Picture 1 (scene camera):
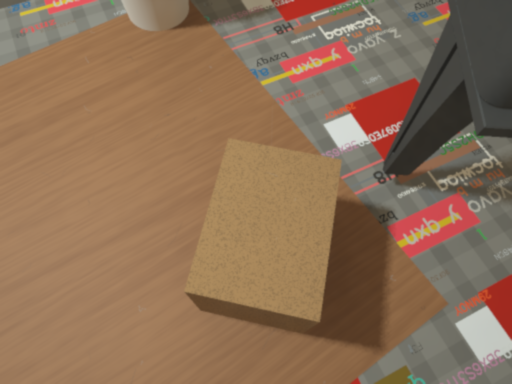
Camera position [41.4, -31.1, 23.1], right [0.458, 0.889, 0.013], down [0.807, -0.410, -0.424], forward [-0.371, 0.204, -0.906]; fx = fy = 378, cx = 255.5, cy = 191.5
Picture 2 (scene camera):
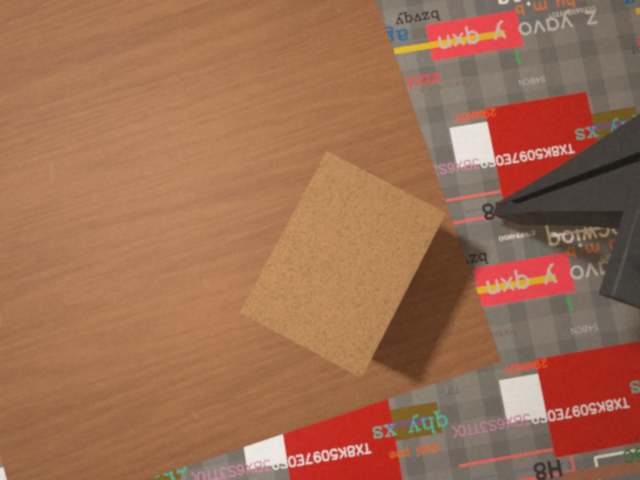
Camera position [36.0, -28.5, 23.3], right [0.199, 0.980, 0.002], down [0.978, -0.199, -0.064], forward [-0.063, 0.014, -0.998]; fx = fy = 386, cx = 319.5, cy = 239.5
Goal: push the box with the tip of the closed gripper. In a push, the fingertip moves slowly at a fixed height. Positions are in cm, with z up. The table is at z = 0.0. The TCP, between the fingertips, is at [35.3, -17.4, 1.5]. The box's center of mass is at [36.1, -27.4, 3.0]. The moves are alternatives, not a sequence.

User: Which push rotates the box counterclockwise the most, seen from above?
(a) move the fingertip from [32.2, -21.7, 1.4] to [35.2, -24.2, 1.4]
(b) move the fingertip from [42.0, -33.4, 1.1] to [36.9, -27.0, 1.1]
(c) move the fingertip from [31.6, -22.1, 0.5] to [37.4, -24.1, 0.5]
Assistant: (b)
